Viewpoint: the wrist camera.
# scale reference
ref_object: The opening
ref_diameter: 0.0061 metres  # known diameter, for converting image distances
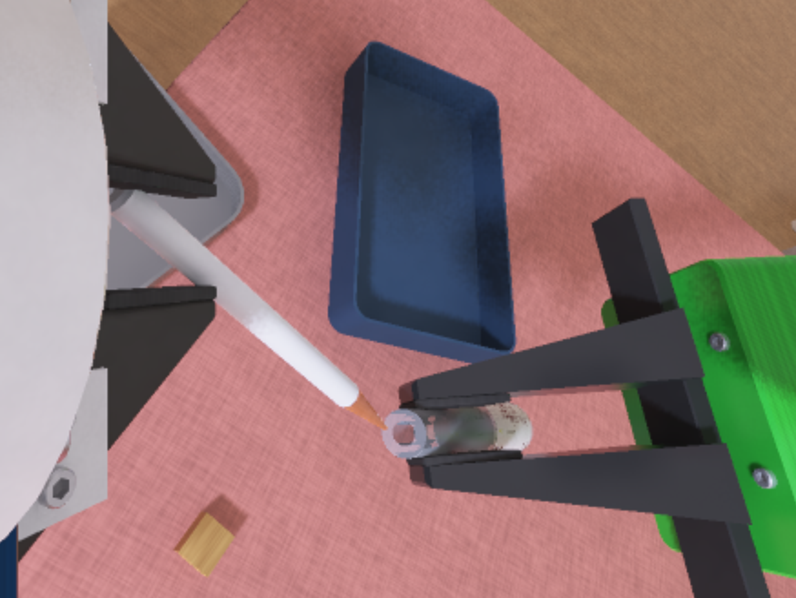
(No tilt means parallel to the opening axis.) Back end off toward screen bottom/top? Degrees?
Toward screen top, 24°
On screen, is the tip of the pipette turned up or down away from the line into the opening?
down
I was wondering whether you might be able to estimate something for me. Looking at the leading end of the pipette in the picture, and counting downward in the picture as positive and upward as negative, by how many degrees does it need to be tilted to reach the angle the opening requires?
-24°
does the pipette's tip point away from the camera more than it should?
no
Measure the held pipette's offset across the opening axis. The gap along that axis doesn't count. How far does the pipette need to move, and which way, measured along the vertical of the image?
1.4 mm toward the bottom
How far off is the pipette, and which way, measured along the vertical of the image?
1.4 mm toward the top
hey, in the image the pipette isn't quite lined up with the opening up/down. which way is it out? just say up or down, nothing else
up
